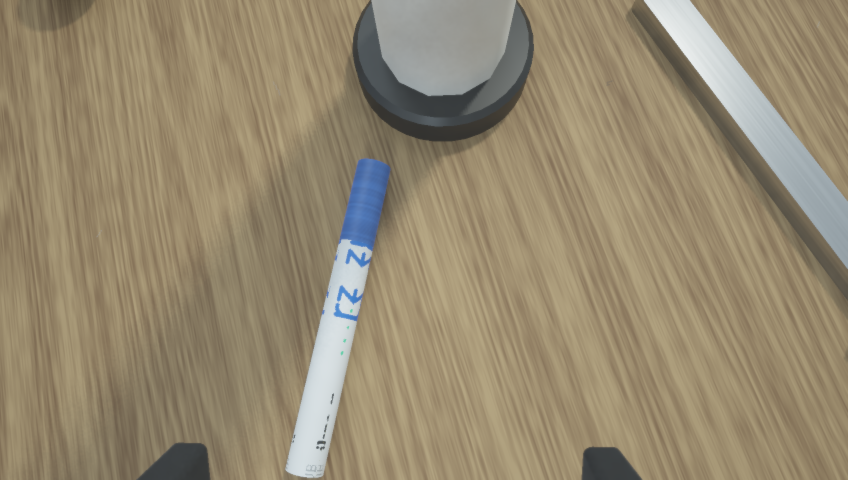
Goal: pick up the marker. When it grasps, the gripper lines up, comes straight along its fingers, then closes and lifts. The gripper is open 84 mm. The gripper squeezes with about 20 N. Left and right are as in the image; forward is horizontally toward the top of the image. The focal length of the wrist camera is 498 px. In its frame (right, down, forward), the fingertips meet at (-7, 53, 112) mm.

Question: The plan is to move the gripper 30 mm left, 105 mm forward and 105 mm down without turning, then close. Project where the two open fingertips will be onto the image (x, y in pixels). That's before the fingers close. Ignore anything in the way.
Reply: (267, 190) and (441, 189)

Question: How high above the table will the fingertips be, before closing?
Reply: 8 mm

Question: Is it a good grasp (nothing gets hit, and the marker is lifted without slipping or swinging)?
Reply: Yes
